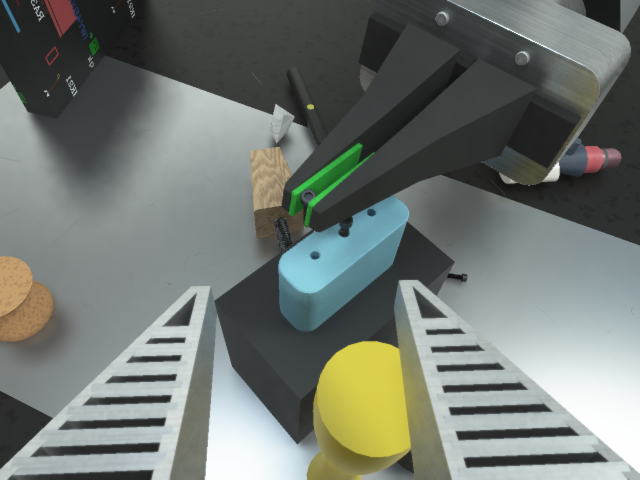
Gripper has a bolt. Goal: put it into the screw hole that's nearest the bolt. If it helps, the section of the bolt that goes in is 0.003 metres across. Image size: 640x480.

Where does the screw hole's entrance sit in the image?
(314, 254)

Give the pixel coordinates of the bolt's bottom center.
(308, 223)

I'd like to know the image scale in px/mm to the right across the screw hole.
3.0

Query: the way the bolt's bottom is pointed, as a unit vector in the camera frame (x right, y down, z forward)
[-0.02, 0.33, 0.94]

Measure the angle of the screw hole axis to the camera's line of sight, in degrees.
31.2

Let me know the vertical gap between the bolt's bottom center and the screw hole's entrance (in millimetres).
12.5

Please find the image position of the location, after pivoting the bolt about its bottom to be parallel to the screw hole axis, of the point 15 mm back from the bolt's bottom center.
(309, 194)

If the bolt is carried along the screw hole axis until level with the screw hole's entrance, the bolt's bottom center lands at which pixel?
(307, 244)

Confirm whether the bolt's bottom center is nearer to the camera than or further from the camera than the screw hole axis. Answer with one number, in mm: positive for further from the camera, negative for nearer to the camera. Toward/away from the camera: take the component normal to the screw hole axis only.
3.9

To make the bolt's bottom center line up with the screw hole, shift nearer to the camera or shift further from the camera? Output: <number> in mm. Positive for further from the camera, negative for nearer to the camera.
-3.9

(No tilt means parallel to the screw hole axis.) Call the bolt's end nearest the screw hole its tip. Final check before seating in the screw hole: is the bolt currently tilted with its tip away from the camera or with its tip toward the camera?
It is tilted with its tip 13.3° away from the camera.

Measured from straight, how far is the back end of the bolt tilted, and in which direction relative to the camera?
13.3°, toward the camera

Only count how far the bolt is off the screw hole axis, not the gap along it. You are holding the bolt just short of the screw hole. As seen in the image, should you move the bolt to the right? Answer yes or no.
Yes
